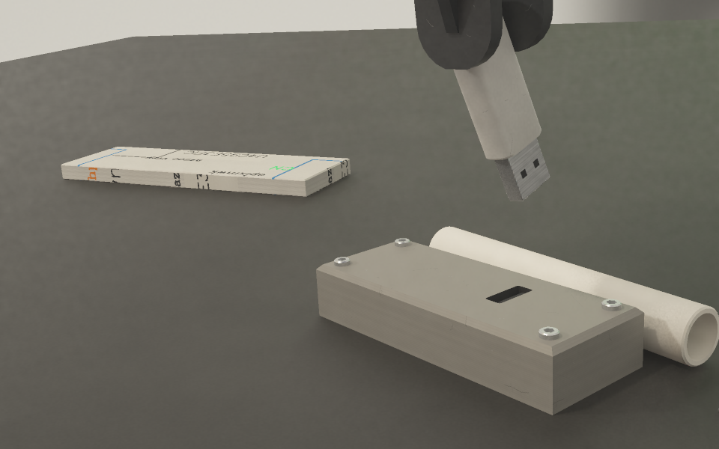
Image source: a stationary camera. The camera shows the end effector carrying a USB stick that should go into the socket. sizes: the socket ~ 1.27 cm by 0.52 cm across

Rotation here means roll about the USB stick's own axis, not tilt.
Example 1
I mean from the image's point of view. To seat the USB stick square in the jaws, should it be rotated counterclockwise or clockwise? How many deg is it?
8 degrees counterclockwise
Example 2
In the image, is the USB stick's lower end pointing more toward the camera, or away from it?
away
